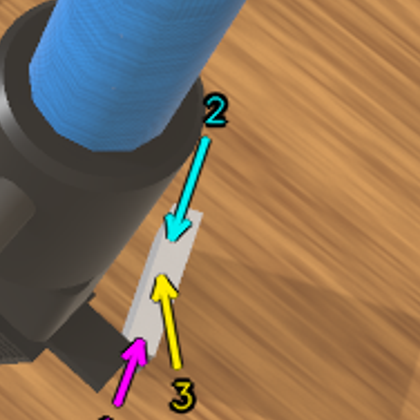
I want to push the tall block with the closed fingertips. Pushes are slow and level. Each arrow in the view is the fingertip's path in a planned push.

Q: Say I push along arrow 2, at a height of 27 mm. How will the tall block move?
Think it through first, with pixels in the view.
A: The push goes from (205, 140) to (172, 236).
In the view, it goes mostly down.
The center of mass is at (154, 292). Projected to the push's height, it's at (151, 296).
The push's line passes through the center of mass.
Pushing down, through the center of mass, slides it with almost no turn.
Answer: It slides along with almost no turn.
